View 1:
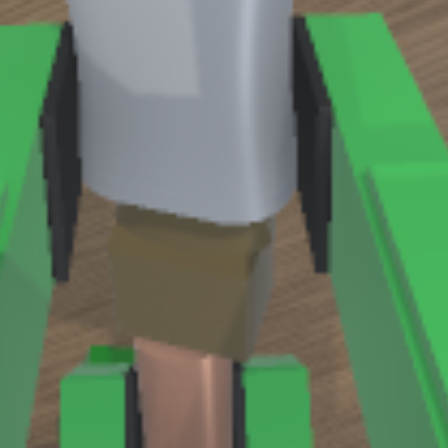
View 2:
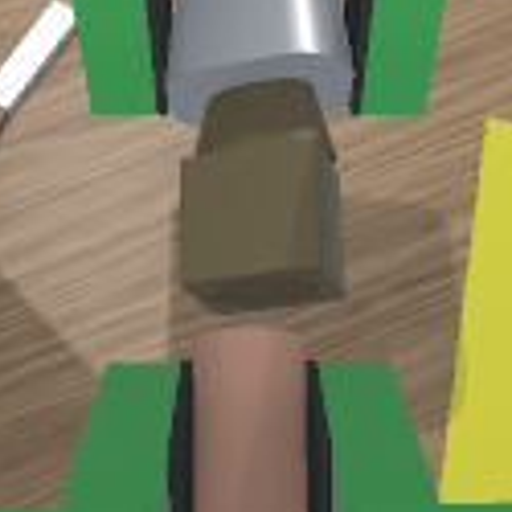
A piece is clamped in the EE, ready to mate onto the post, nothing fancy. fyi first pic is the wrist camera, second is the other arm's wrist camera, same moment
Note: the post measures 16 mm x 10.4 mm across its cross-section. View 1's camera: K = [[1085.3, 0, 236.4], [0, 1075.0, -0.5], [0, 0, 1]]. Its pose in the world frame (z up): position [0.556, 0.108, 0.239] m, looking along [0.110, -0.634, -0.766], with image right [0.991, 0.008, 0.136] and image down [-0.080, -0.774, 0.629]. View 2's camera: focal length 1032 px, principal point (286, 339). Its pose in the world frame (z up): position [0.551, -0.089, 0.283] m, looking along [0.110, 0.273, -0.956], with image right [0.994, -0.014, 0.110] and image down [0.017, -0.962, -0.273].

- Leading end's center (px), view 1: (196, 306)
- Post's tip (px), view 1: (182, 333)
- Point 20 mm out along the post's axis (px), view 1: (178, 255)
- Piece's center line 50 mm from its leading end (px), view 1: (184, 74)
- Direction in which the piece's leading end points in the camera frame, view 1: [0.01, 0.79, 0.62]
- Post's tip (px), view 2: (248, 339)
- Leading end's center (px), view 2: (264, 293)
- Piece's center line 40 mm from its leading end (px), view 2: (258, 59)
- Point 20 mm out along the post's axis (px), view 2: (247, 214)
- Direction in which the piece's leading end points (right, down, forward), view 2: [0.03, 0.96, -0.29]
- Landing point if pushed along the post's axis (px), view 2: (265, 338)
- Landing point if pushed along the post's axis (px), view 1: (197, 333)
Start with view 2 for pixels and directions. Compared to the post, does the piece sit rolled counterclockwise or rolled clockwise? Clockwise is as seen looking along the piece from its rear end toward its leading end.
Clockwise
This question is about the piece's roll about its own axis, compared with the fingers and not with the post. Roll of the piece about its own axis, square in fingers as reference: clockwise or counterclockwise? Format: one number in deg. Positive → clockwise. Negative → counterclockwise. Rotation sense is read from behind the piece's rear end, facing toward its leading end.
+19.0
